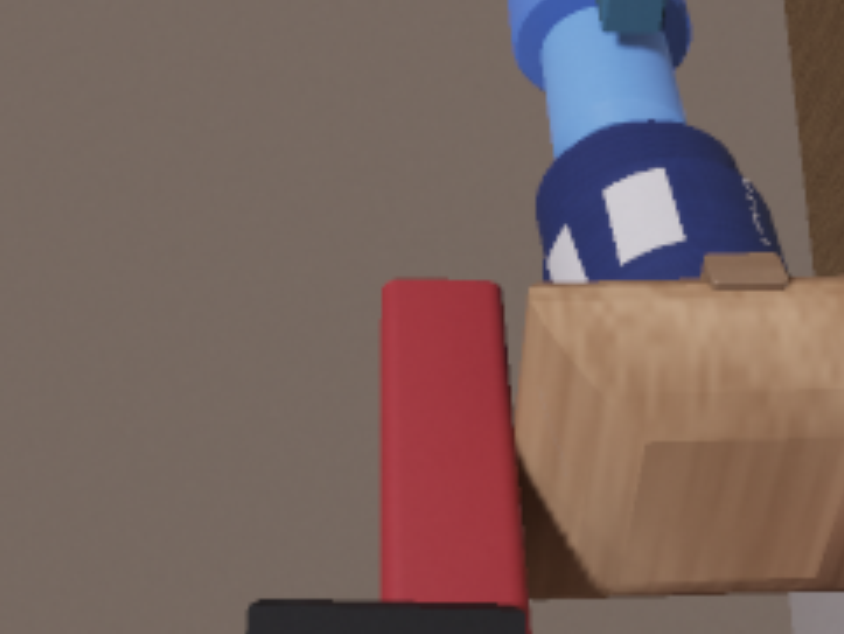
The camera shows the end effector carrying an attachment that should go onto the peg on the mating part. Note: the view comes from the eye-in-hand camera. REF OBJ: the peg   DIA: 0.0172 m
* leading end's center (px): (637, 197)
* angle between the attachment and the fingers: 7°
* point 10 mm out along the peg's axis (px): (635, 221)
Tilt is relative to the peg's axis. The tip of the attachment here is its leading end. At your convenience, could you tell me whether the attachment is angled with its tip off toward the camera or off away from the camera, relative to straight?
Away
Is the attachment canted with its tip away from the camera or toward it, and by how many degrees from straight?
Tip away from the camera, 4°
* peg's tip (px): (623, 158)
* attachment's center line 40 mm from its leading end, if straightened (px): (701, 530)
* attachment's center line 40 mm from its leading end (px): (733, 508)
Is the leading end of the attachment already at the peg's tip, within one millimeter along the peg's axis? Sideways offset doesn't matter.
no
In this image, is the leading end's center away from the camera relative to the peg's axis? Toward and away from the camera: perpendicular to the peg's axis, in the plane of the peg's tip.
no
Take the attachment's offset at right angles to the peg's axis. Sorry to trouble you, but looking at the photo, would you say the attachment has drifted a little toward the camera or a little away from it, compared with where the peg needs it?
toward
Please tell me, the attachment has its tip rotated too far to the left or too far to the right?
Too far to the left.
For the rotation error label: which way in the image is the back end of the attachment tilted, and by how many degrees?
Right, 5°
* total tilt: 6°
